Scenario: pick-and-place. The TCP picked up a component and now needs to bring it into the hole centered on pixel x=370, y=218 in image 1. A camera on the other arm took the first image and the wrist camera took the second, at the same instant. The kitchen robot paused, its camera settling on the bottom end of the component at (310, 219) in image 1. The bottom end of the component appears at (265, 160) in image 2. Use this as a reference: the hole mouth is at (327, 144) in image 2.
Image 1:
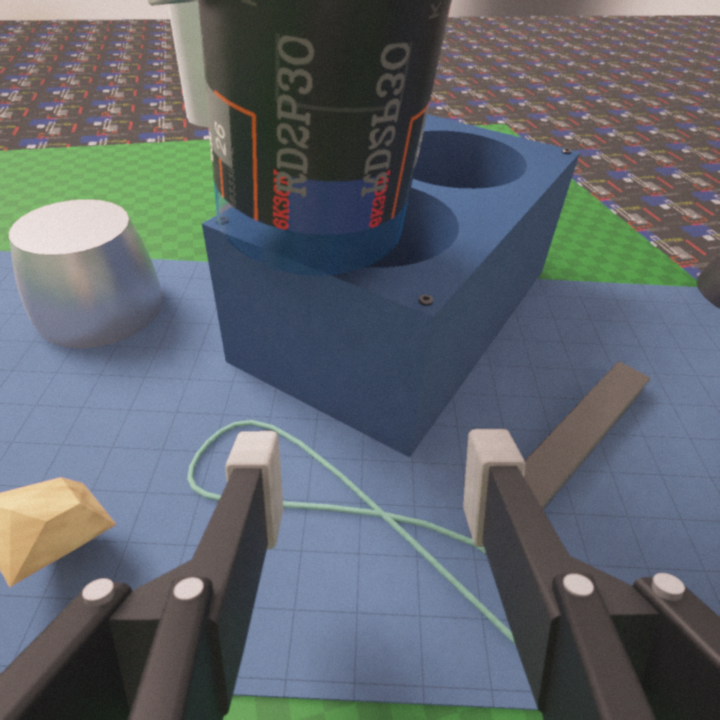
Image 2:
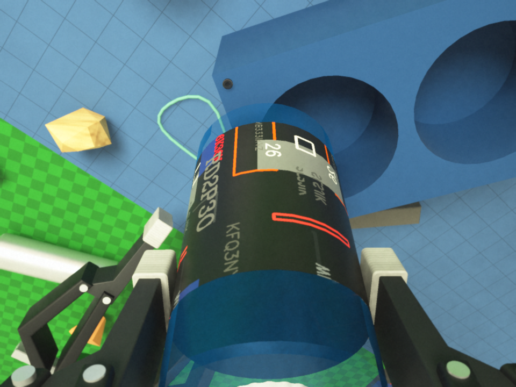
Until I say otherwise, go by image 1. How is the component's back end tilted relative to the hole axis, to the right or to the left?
right

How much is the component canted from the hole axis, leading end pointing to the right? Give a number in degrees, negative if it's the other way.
-5

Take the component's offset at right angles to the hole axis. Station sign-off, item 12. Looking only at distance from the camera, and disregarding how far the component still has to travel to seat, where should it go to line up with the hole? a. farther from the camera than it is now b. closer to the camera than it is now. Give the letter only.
a

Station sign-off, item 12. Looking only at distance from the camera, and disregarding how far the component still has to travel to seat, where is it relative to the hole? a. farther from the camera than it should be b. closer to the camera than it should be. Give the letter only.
b

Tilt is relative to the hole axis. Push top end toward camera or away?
away

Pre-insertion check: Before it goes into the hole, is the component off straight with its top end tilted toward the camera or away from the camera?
Its top end is tilted 6° toward the camera.

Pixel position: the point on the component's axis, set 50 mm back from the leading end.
(321, 66)

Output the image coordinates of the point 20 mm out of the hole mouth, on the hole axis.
(373, 168)

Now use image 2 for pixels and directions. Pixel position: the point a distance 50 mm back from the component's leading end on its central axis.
(267, 239)

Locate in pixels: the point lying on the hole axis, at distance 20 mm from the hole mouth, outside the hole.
(333, 165)

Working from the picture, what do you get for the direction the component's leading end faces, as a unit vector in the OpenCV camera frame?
[-0.01, -0.66, 0.75]

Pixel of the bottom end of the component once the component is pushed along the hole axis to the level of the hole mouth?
(264, 149)

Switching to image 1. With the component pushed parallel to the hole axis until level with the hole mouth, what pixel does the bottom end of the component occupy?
(311, 246)
